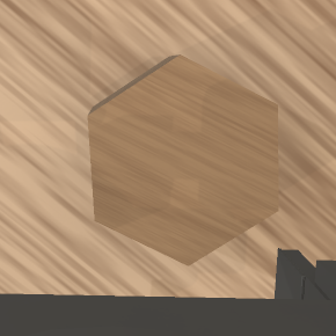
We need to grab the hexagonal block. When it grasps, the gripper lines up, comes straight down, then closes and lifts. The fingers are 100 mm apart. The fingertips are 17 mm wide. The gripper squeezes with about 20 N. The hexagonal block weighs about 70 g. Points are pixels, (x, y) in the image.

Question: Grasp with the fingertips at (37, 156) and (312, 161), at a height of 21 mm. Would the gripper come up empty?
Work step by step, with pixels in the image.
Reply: Way in: clear.
The fingers overlap it by 12 mm from their tips.
Width at the pads: 64 mm
Once gripped, the pads press on it head-on.
Weight: about 70 g
Center of mass: (178, 154), 1 mm horizontally from the middle of where it's gripped
The pads can hold that.
Answer: No
